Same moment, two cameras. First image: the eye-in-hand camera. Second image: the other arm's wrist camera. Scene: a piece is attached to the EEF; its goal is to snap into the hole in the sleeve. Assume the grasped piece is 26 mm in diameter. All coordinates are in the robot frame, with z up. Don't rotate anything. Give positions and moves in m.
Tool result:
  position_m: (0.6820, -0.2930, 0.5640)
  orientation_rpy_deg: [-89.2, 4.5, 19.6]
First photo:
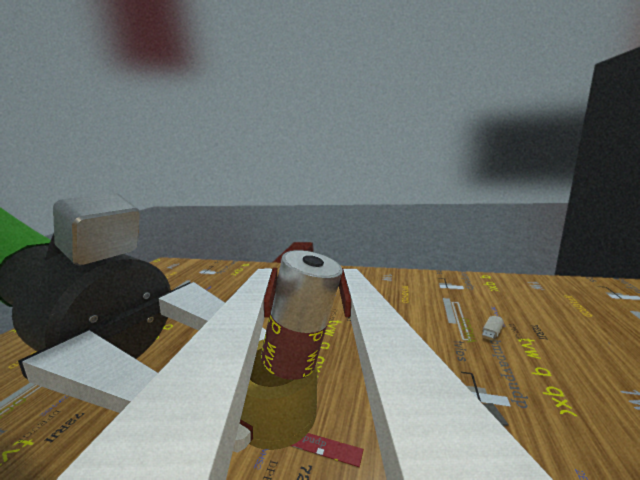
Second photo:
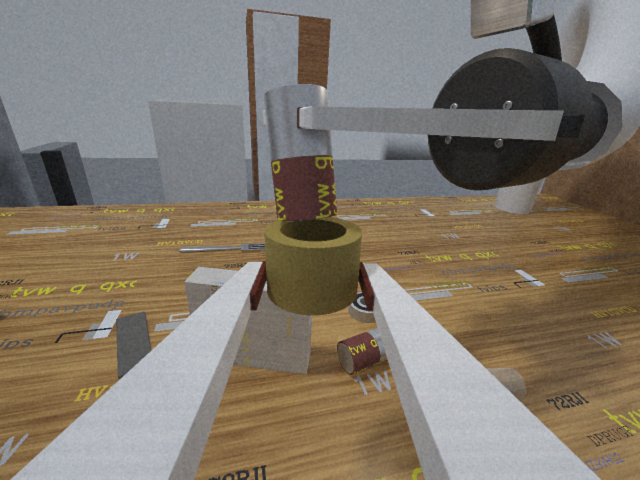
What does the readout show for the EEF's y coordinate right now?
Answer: -0.2930

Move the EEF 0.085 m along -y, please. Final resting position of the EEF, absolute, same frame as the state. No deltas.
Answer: (0.6820, -0.3780, 0.5640)
